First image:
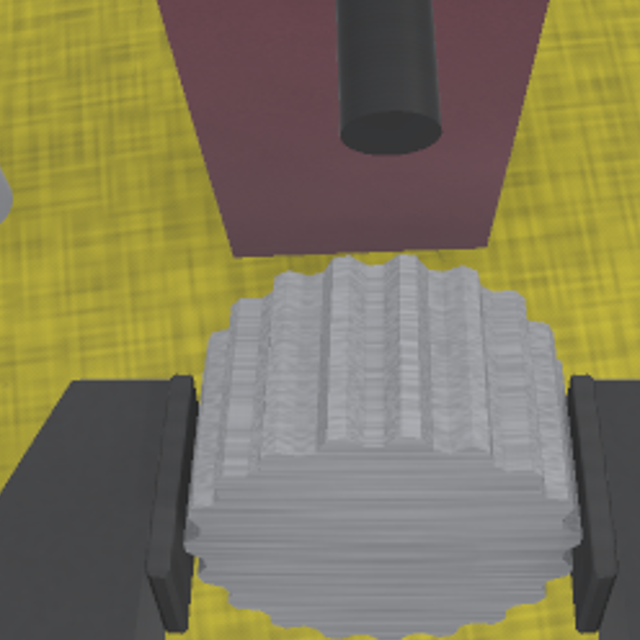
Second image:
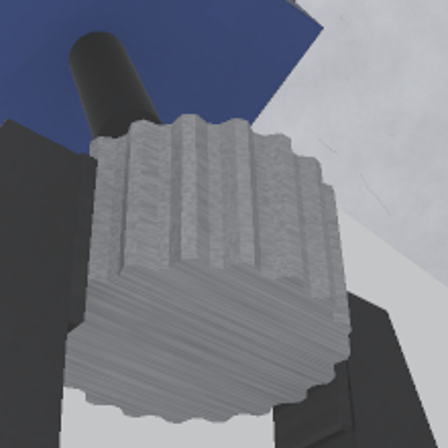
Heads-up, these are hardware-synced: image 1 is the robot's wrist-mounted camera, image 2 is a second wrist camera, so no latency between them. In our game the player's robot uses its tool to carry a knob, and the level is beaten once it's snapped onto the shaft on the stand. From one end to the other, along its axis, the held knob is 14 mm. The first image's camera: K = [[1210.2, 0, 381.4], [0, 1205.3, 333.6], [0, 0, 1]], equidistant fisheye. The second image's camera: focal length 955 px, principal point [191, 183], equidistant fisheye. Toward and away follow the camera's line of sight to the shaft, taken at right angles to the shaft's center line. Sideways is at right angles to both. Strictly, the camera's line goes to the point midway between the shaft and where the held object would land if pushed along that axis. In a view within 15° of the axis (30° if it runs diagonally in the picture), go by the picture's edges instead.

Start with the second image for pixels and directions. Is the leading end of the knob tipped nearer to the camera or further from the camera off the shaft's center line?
nearer
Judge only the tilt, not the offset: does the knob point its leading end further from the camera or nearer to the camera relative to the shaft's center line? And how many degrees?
16° nearer
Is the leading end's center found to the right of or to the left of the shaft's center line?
right
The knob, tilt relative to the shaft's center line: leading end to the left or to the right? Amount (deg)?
19° right
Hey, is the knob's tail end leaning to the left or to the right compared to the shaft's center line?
left
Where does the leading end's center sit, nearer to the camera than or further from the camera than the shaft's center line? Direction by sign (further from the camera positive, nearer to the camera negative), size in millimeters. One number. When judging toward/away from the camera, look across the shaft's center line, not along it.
0.0
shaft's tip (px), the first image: [391, 134]
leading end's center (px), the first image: [382, 380]
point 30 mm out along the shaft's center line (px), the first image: [412, 562]
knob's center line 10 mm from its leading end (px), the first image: [382, 504]
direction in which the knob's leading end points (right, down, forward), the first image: [0.00, -0.75, 0.66]
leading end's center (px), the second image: [193, 215]
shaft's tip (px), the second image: [131, 142]
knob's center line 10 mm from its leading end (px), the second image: [193, 313]
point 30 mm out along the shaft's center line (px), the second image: [201, 311]
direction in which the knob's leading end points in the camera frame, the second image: [0.00, -0.75, 0.66]
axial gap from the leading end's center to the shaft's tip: 17.4 mm
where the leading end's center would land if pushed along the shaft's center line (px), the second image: [154, 132]
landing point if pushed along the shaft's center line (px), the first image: [372, 147]
